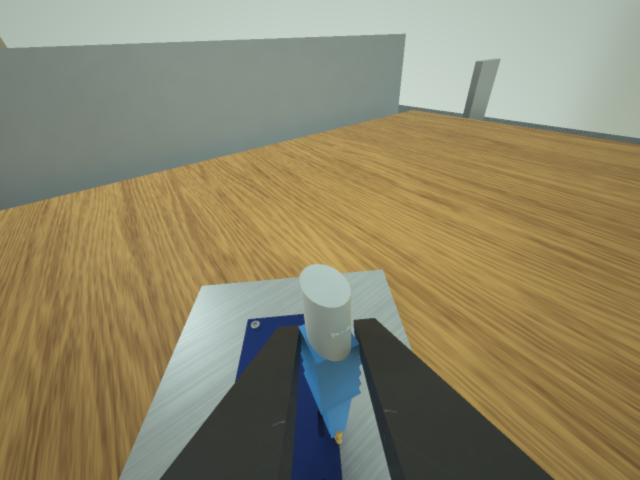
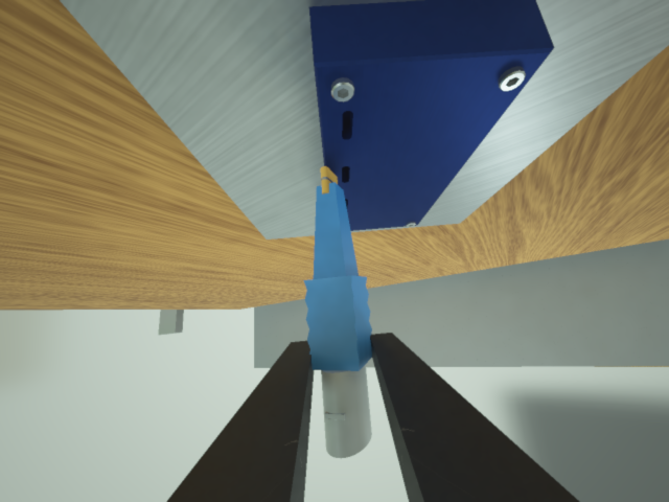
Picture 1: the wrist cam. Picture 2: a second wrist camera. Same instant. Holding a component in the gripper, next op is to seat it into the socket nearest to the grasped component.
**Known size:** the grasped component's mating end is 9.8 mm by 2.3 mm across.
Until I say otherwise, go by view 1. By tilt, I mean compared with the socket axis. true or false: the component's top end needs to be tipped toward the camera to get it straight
true

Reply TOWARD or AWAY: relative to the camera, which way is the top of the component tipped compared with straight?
AWAY

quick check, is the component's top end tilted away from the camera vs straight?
yes

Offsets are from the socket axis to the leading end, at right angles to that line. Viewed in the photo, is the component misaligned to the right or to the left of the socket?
Right

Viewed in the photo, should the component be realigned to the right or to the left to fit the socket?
Left

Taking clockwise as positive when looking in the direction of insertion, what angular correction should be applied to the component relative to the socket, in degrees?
22°

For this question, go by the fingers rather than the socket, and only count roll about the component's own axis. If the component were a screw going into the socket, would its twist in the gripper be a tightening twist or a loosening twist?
It would be a loosening twist of 22 degrees.

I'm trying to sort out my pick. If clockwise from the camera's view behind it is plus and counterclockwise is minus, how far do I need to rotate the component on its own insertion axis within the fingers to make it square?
22°

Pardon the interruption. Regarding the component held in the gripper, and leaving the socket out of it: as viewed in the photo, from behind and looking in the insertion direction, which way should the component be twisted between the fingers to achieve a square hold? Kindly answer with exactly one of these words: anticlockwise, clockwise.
clockwise

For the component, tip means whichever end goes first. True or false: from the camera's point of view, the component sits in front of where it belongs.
True

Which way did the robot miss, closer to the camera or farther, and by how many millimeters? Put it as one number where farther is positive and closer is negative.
-4.2 mm
